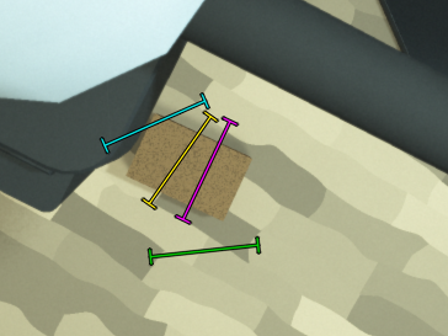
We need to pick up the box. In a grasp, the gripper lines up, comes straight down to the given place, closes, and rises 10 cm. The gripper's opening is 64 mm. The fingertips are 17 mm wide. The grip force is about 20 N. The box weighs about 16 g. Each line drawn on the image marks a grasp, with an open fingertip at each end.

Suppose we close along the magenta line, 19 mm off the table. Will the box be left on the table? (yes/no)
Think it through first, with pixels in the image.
Open fingertips: [183, 219] and [230, 121]
Way in: clear.
The fingers overlap it by 7 mm from their tips.
Width at the pads: 39 mm
Once gripped, the pads press on it head-on.
Weight: about 16 g
Center of mass: [189, 165], 10 mm horizontally from the middle of where it's gripped
The pads can hold that.
Answer: no
